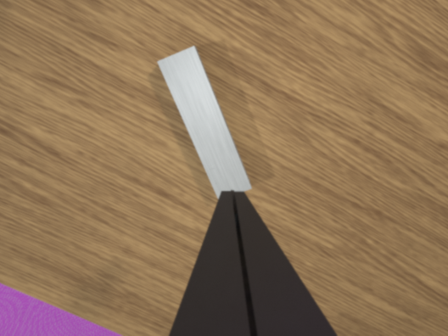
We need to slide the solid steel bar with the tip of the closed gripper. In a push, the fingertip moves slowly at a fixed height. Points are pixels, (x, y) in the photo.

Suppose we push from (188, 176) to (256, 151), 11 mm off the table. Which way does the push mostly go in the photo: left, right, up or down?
right

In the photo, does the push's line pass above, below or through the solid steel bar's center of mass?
Below it

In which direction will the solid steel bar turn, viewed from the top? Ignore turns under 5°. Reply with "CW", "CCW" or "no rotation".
CCW
